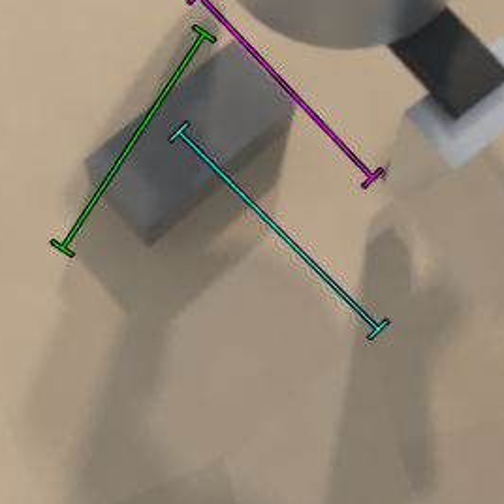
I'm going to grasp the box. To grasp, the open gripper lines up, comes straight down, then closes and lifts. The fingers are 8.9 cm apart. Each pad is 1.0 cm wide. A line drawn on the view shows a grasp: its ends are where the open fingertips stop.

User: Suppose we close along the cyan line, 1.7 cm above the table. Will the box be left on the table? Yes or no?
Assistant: Yes
